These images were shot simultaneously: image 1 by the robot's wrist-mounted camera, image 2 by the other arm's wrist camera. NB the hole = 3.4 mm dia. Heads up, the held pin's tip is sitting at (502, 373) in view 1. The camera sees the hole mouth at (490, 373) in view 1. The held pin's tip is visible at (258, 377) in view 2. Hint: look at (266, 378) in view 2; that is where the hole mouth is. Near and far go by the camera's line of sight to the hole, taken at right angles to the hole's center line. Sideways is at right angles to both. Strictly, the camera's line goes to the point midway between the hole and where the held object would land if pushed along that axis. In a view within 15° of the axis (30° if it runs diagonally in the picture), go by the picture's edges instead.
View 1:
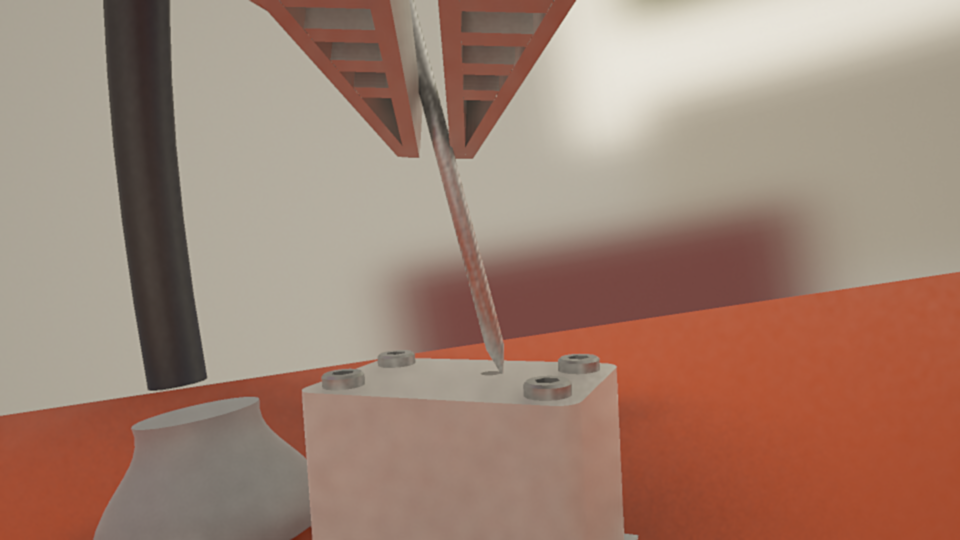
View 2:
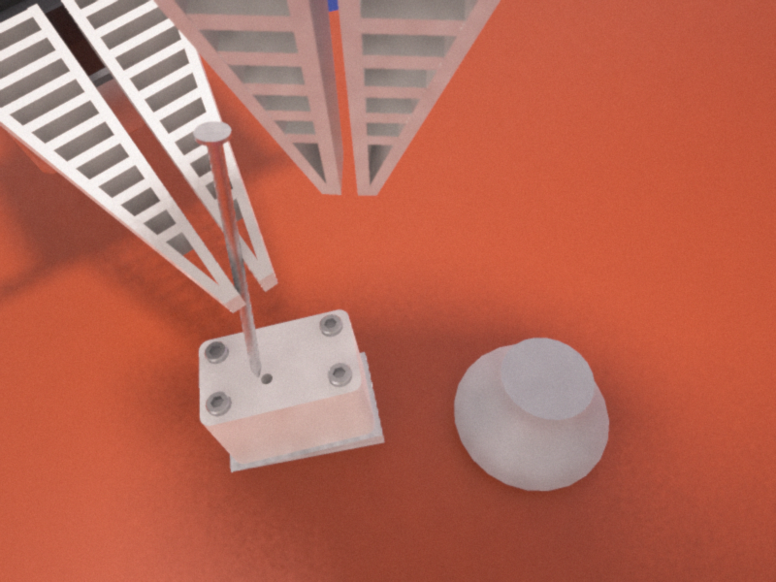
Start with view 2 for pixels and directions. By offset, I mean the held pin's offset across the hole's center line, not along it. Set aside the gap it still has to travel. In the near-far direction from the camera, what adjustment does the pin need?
Move it nearer the camera.
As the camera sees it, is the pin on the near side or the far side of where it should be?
the far side
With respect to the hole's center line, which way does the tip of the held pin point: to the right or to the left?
Left
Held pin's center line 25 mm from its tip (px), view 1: (462, 223)
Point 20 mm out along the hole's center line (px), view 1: (483, 251)
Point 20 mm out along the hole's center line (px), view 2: (245, 342)
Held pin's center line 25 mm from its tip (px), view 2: (247, 321)
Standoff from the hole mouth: 0.2 mm
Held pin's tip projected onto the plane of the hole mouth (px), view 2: (258, 378)
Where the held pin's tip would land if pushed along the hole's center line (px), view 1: (502, 374)
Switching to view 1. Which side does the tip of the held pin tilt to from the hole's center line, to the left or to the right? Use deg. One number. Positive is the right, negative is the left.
+11
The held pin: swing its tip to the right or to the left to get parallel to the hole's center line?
Left
